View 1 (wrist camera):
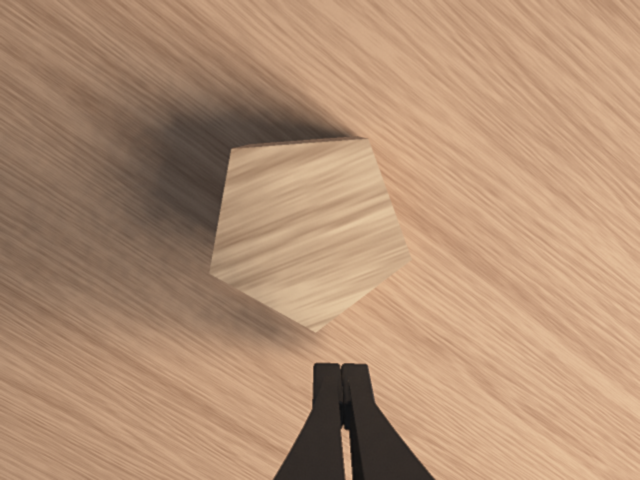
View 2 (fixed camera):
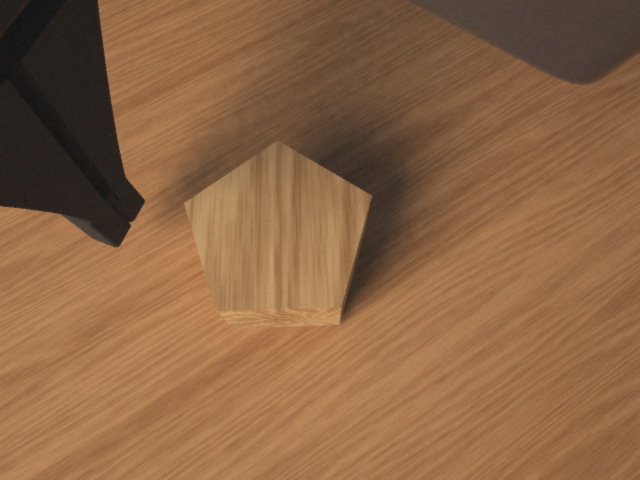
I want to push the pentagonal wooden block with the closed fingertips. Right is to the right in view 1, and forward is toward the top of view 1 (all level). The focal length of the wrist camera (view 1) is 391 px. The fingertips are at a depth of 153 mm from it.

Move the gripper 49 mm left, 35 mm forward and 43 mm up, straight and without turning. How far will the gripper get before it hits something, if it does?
All the way

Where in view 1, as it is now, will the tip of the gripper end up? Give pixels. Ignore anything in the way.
(163, 361)

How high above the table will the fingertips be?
61 mm

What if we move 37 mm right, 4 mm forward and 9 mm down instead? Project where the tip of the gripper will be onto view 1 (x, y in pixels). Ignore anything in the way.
(429, 352)

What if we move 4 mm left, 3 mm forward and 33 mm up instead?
(331, 432)

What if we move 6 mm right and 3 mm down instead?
(356, 371)
